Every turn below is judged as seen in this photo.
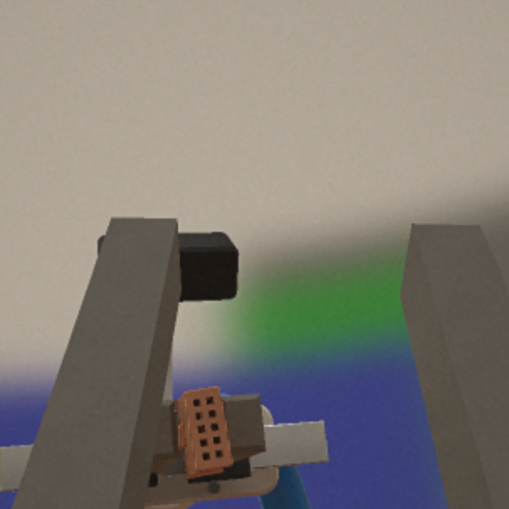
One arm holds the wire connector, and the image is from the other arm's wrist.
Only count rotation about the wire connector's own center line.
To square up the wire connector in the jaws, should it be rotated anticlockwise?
no
